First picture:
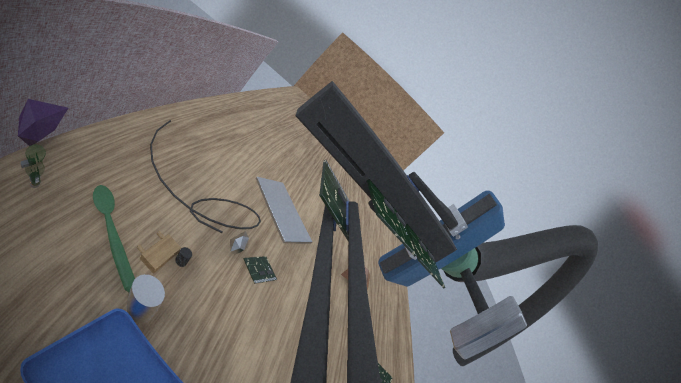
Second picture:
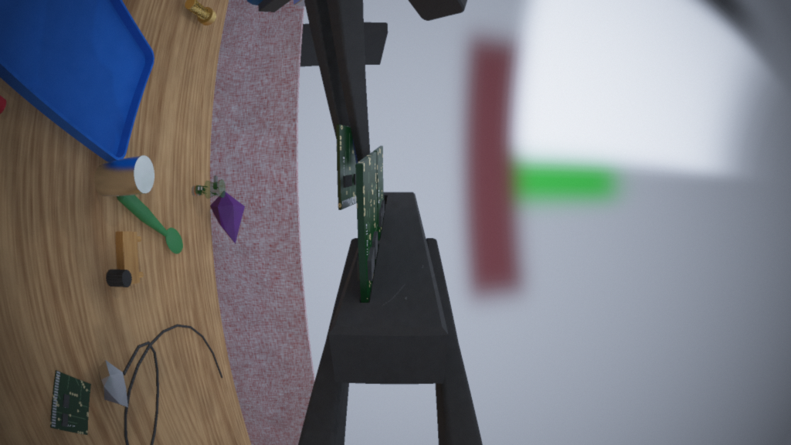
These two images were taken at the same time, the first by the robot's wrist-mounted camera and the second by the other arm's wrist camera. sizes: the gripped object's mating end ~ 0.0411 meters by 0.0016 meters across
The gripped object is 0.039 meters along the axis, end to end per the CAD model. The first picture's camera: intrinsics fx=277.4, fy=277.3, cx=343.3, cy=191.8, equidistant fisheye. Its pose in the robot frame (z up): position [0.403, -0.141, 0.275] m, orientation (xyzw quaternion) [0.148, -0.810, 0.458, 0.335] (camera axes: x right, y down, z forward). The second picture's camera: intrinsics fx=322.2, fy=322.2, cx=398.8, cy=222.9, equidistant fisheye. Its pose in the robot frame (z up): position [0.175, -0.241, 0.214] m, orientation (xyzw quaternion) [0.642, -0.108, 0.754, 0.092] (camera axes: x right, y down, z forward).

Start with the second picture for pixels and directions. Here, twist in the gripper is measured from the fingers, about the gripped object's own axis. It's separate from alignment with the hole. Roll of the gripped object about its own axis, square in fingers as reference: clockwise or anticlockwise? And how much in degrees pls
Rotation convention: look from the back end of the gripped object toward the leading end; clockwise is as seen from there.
anticlockwise, 26.6°
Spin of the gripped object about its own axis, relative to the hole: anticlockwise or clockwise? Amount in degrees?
clockwise, 11.9°
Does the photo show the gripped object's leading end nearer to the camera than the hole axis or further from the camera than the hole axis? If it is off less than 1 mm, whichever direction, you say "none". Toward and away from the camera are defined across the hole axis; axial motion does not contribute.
nearer
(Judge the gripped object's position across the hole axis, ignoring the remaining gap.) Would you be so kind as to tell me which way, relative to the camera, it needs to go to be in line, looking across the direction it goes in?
Away from the camera
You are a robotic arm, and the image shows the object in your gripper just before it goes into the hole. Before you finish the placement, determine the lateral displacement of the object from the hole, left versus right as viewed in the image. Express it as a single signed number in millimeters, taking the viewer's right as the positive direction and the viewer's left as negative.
-16 mm
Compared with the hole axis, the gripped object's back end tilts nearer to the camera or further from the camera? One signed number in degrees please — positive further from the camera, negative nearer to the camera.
+4.2
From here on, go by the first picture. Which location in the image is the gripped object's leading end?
x=341, y=188
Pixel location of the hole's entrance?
x=341, y=150
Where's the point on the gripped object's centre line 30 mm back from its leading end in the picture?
x=341, y=218
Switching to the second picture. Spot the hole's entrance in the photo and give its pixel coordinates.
x=384, y=201
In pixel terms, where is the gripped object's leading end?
x=354, y=203
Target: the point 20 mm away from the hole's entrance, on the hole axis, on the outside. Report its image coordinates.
x=384, y=167
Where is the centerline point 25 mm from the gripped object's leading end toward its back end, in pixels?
x=353, y=155
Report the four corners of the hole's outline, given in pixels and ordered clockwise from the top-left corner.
x=384, y=194, x=387, y=194, x=384, y=210, x=380, y=210
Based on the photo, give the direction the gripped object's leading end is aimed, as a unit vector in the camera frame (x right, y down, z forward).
[0.00, 0.98, 0.21]
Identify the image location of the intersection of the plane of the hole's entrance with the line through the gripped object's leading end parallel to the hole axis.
x=355, y=209
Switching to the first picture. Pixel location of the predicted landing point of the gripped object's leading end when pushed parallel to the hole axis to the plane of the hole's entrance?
x=341, y=186
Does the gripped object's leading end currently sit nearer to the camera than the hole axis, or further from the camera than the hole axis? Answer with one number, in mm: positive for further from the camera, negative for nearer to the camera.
+23
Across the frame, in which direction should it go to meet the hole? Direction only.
right
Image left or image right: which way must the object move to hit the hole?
Image right
